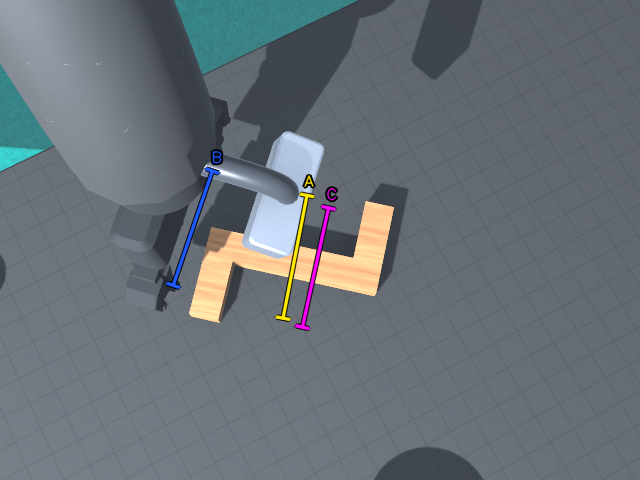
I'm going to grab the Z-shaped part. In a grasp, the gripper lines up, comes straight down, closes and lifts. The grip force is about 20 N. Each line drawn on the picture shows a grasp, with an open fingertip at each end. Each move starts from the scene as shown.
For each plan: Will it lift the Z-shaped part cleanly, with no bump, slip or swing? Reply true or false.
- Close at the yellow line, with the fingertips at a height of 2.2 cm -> false
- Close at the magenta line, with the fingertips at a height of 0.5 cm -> true
